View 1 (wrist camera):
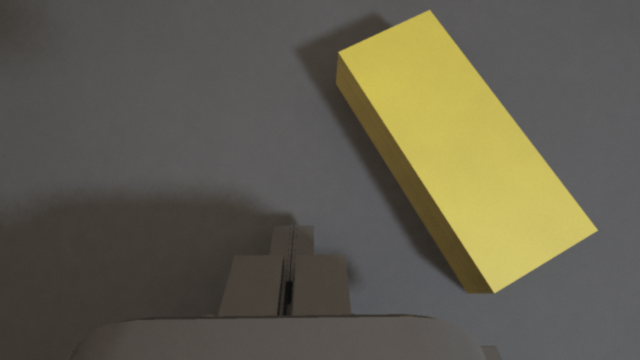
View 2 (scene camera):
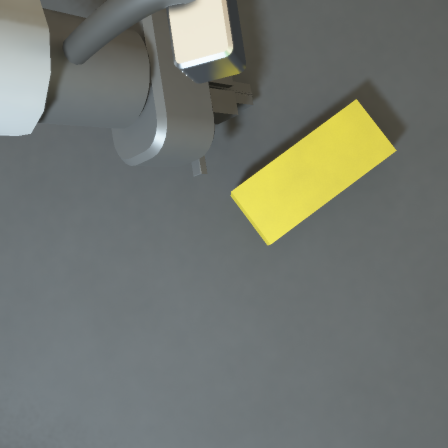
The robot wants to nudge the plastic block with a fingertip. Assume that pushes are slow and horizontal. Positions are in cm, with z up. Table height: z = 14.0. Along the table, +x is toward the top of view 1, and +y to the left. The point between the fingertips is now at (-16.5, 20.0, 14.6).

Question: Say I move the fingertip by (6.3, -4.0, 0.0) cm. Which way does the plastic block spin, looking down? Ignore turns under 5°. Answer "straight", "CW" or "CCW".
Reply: CW

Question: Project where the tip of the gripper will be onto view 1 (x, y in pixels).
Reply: (383, 100)

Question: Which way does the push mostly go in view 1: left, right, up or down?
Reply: up

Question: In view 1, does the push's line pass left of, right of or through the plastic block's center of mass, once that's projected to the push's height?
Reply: Left of it
